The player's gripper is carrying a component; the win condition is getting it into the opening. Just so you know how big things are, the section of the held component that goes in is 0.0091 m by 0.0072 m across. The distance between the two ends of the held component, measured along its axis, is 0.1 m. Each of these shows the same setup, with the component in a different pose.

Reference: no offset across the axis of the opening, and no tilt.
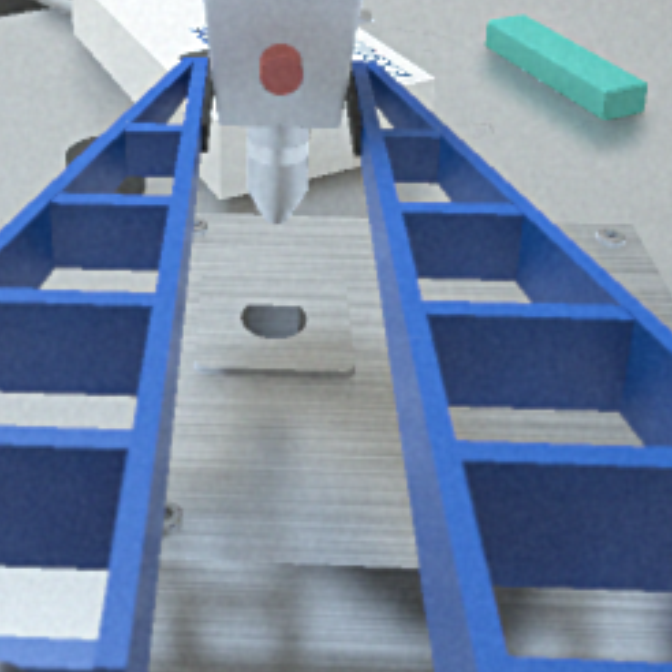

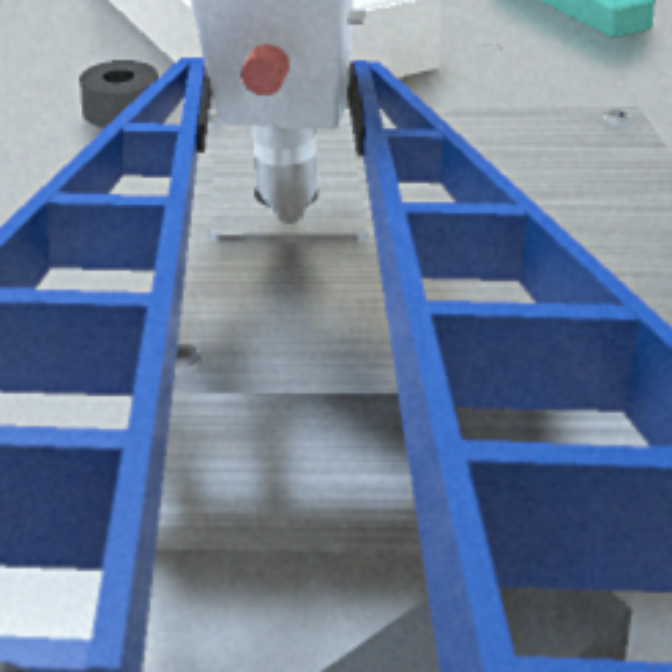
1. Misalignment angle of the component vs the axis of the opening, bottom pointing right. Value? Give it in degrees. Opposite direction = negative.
3
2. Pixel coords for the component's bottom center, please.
[290, 217]
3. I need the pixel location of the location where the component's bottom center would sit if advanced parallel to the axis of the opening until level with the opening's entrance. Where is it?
[290, 225]
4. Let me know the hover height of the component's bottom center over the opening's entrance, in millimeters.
1.6

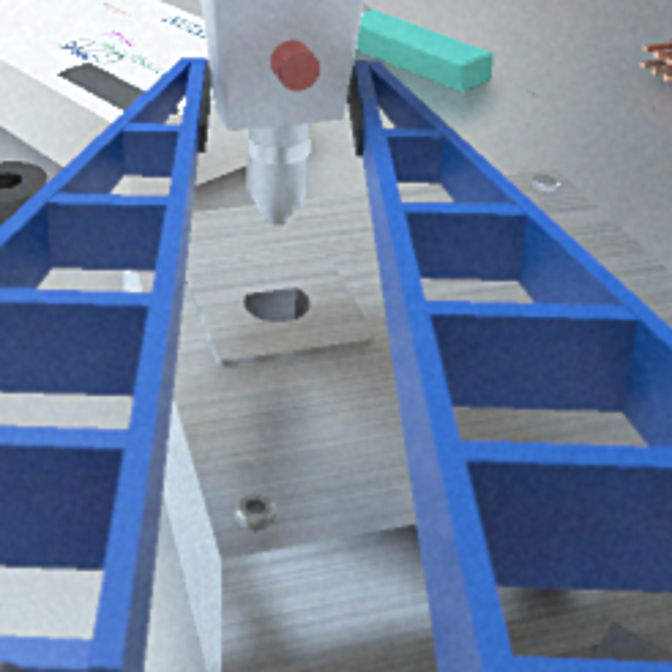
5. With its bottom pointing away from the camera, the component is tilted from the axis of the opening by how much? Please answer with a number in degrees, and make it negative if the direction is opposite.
0
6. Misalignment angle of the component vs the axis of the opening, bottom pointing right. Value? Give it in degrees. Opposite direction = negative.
0
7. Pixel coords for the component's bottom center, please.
[277, 219]
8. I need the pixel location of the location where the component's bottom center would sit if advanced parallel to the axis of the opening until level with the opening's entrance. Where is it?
[275, 300]
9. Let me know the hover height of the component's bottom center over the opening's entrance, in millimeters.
14.2

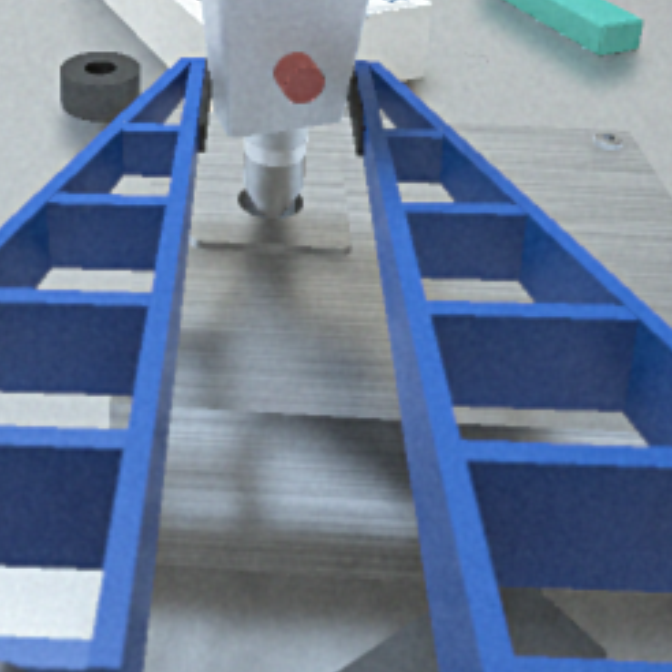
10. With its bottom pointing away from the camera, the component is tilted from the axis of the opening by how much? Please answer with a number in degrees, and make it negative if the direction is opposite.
5
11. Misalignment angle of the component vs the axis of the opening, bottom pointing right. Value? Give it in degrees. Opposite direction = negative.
0
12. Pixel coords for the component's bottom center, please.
[271, 211]
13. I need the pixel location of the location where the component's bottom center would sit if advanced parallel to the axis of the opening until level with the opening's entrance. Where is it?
[271, 213]
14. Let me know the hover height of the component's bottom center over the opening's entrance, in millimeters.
0.3

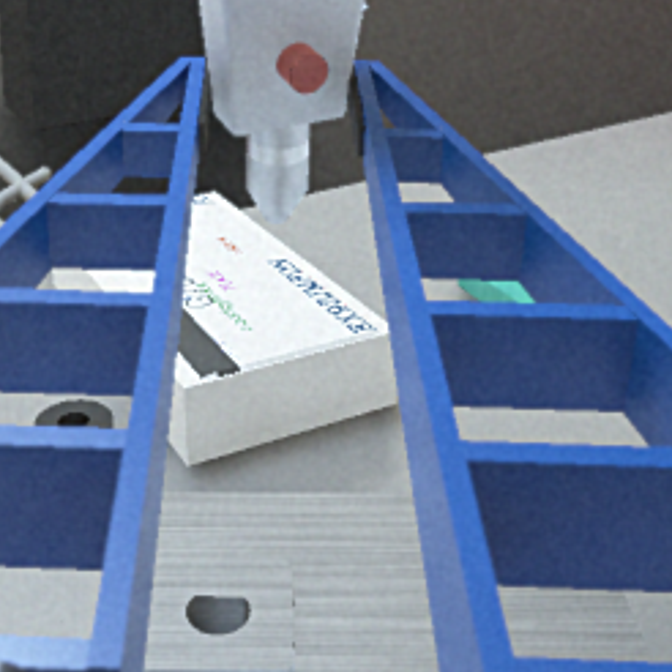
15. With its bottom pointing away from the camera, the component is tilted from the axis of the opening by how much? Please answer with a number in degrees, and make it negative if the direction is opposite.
10
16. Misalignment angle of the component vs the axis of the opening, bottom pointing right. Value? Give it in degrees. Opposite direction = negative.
-2
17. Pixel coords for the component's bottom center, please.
[276, 217]
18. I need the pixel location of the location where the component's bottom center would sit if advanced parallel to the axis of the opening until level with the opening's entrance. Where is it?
[285, 598]
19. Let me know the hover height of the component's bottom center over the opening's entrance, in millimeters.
65.0

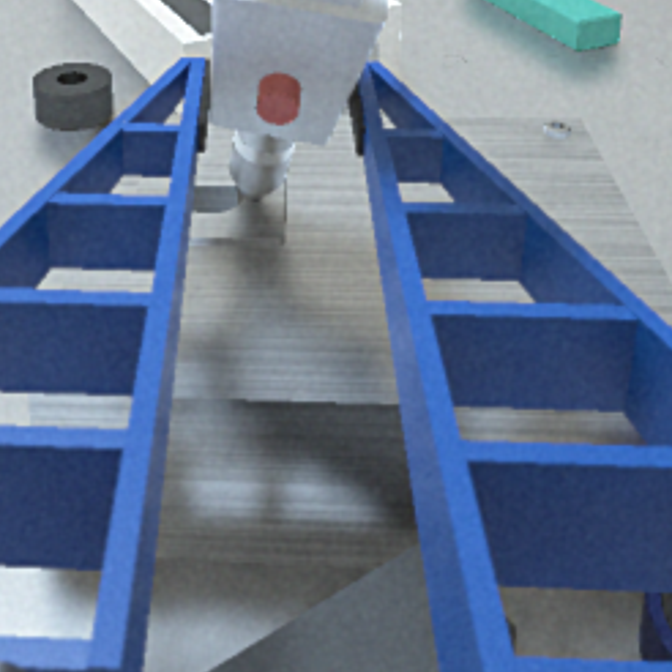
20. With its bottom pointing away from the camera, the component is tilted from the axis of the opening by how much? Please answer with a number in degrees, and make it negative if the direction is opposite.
19
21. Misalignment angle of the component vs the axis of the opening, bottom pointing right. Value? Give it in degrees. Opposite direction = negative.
-9
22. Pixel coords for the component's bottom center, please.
[252, 192]
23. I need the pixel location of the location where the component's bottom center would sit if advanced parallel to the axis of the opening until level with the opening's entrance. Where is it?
[252, 197]
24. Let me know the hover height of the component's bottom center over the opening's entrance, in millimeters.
0.8

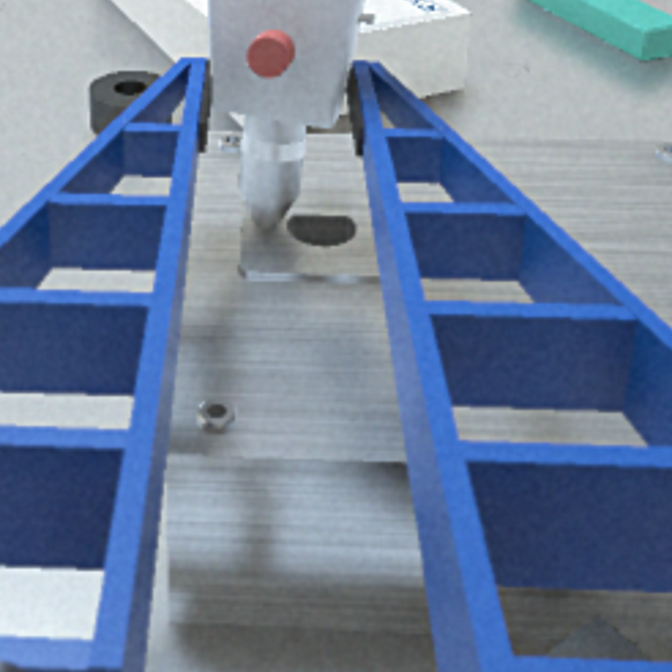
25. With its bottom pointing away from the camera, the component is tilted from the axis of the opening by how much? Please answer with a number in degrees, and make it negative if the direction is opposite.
-9
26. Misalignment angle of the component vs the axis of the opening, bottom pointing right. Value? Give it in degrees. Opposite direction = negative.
-4
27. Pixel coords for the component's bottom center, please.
[266, 223]
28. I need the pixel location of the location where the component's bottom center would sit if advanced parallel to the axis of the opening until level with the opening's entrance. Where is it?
[266, 225]
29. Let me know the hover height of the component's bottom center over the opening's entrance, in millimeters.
0.4

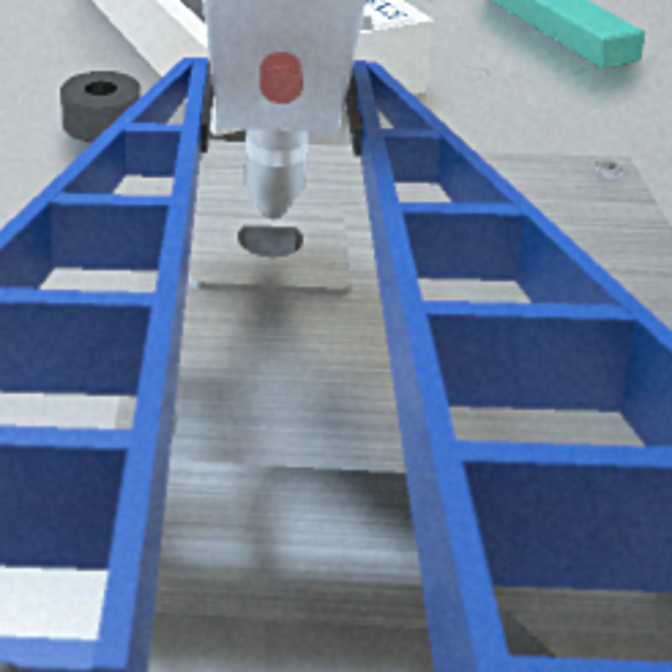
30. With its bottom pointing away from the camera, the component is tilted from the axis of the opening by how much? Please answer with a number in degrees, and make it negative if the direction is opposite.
4
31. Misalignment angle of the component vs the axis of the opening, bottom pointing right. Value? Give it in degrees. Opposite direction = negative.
0
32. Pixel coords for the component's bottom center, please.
[273, 212]
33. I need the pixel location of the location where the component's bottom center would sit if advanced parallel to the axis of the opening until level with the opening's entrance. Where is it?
[271, 243]
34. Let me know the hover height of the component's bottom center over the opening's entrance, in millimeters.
5.6
